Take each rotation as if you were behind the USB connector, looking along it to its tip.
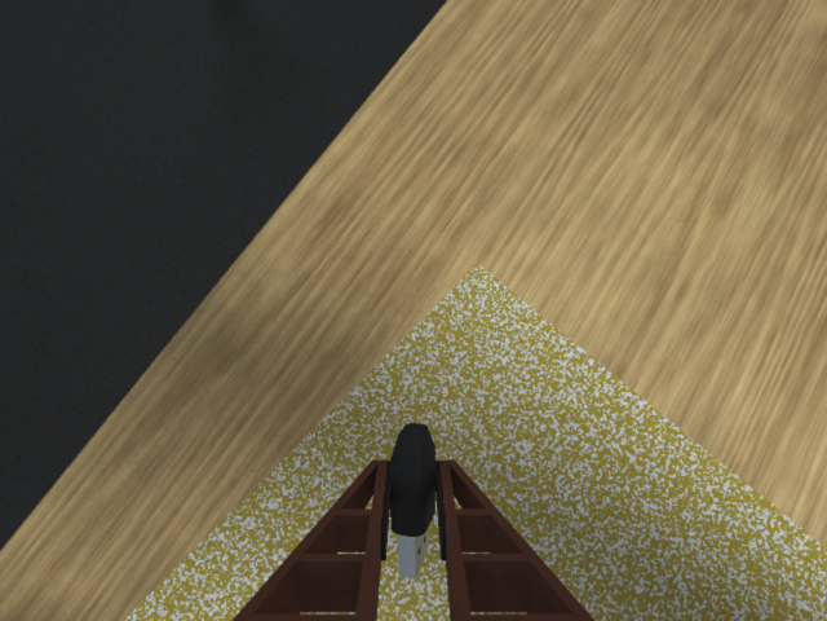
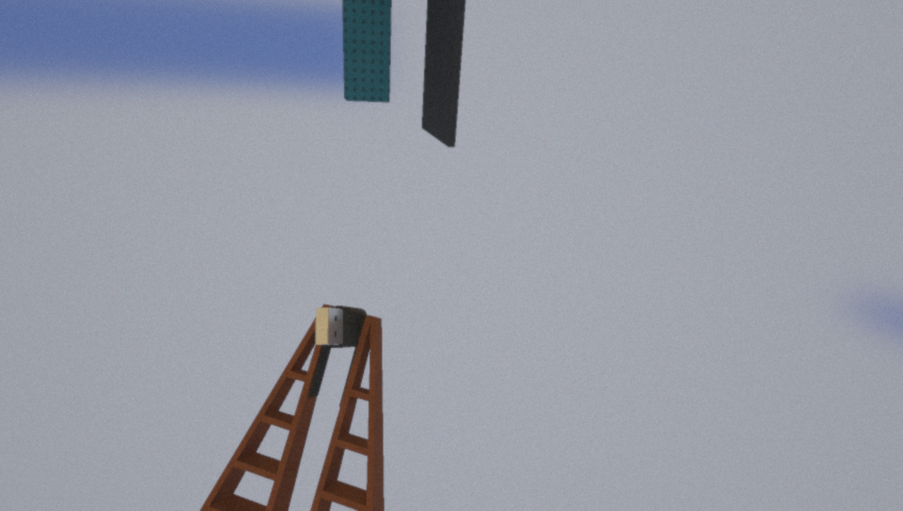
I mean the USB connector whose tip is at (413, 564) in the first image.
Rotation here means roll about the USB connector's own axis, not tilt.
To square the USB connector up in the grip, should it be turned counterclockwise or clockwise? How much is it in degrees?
counterclockwise, 16°
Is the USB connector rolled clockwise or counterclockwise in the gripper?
clockwise
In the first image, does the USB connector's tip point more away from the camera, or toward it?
away
